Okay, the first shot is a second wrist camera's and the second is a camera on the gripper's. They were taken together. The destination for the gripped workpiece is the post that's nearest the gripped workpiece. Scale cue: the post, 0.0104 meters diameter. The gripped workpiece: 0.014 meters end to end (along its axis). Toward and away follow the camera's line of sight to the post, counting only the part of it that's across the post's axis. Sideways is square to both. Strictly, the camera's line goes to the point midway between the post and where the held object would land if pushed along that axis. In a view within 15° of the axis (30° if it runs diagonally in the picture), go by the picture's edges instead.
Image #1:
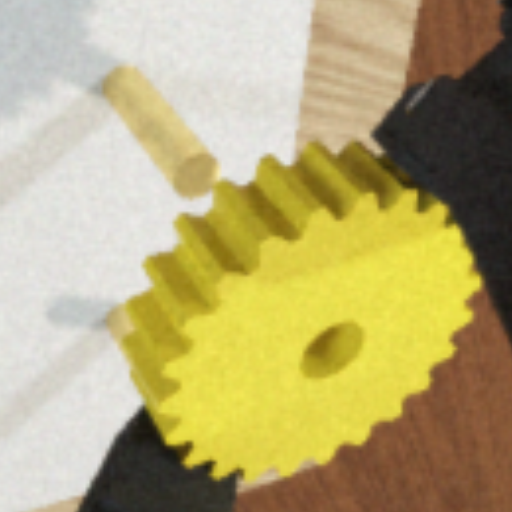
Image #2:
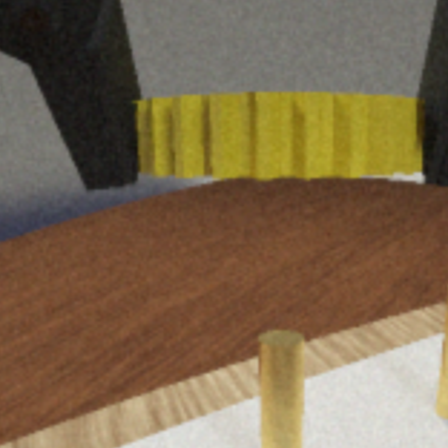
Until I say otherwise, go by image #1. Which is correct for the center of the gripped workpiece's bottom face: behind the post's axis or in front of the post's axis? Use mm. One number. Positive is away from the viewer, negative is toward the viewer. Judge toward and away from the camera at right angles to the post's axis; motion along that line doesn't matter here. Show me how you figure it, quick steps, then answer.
Image #1: leading end at [286, 294], post at [197, 177]
Image #2: leading end at [280, 163], post at [281, 338]
Let g be the gap along the axis, d the offset away from image #1's camera, and s the offset to the right in image #1
s ≈ -0.8 mm
In image #1 it looks 23.4 mm out along the axis: 0.65 g + 0.76 d = 23.4
In image #2 it looks 35.7 mm out along the axis: 0.94 g + 0.34 d + 0.1 s = 35.7
Solving: g = 39.0 mm, d = -2.6 mm
So: -2.6
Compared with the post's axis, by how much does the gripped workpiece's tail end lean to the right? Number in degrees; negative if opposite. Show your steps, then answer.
Leading end at [286, 294]
10 mm back along its center line: [318, 333]
If it were straight, that would be at [318, 333]
The difference has a component of 0.0 px to the right
At about 6.55 px/mm, that's 0.0 / 6.55 = 0.0 mm
Its tail end leans asin(0.0 / 10) = 0° that way
So: 0
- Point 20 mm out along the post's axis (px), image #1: [243, 234]
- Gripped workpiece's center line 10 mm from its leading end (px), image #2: [279, 115]
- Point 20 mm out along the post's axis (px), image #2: [281, 251]
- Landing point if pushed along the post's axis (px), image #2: [281, 343]
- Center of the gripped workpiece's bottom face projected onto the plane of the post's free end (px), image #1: [186, 170]
